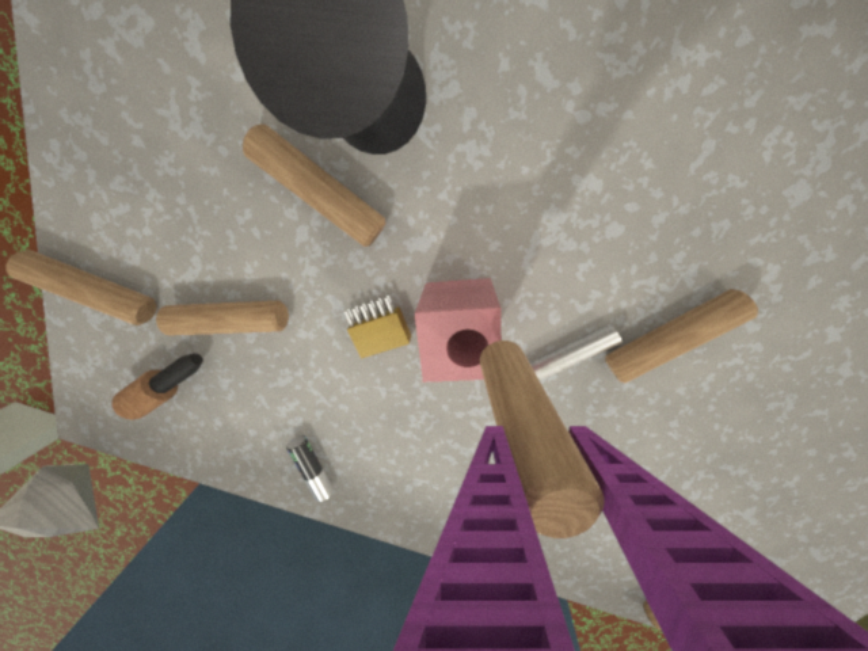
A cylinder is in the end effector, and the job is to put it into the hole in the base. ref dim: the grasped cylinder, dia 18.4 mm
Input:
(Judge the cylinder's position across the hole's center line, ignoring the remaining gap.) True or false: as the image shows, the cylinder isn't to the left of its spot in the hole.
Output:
True
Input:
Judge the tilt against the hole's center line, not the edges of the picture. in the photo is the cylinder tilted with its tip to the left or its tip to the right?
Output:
left
